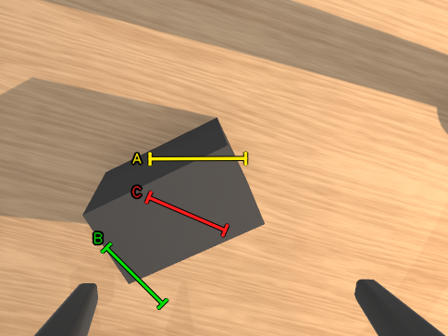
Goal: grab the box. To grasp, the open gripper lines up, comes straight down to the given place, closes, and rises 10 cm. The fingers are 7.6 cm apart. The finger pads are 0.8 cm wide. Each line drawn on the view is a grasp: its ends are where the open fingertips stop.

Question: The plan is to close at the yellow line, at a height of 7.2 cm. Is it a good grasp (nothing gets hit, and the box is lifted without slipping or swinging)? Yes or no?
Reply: No
